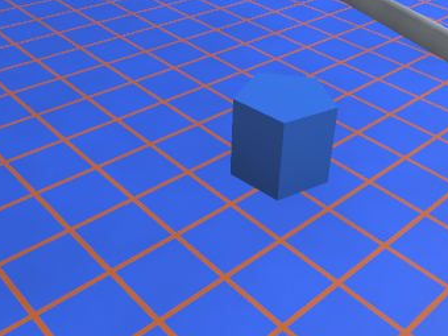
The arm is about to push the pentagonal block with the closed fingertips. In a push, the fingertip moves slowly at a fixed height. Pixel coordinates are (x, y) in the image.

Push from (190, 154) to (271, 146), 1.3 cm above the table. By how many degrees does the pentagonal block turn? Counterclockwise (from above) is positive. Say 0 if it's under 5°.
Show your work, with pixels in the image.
In the image, it goes mostly right.
The center of mass is at (282, 133). Projected to the push's height, it's at (281, 147).
The push's line passes through the center of mass.
Pushing right, through the center of mass, slides it with almost no turn.
Answer: 0
